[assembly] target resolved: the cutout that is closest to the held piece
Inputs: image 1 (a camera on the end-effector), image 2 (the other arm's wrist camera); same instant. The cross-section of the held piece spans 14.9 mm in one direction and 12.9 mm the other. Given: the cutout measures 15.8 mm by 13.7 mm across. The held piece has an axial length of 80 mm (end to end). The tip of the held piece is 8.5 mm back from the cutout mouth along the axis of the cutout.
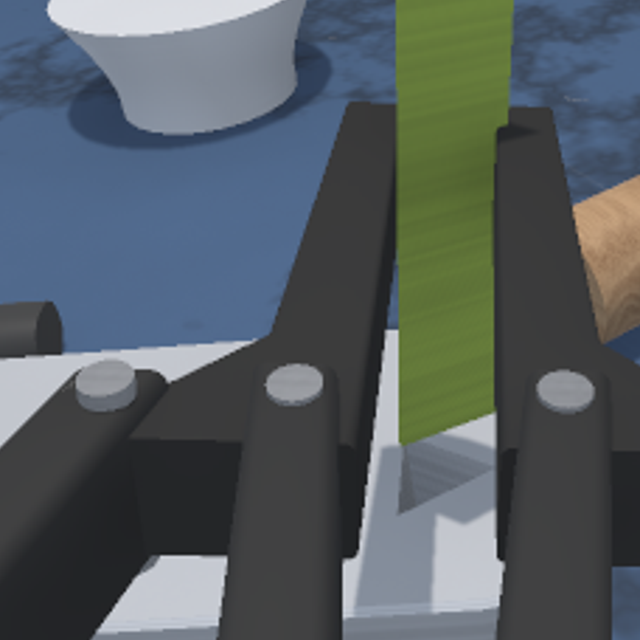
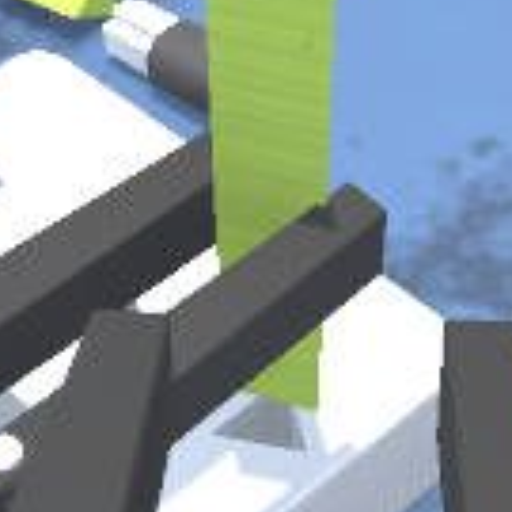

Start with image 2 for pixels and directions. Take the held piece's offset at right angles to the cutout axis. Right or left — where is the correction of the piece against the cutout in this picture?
Left
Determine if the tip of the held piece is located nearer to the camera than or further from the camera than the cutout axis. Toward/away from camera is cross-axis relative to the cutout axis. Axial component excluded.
Further
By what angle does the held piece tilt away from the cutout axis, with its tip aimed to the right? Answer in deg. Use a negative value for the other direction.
-4
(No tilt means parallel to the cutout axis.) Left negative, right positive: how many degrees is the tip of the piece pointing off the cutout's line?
-4°
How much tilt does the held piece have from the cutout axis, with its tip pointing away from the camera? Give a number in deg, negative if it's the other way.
6
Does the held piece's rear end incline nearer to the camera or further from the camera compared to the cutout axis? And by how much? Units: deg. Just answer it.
6° nearer
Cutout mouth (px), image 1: [432, 471]
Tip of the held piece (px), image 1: [433, 412]
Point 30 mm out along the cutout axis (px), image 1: [406, 298]
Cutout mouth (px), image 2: [267, 420]
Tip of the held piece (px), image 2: [279, 378]
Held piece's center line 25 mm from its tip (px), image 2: [279, 271]
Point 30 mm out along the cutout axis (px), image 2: [247, 284]
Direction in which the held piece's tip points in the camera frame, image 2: [-0.04, 0.58, 0.82]
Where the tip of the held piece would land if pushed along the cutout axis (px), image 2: [283, 414]
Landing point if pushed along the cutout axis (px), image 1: [440, 458]
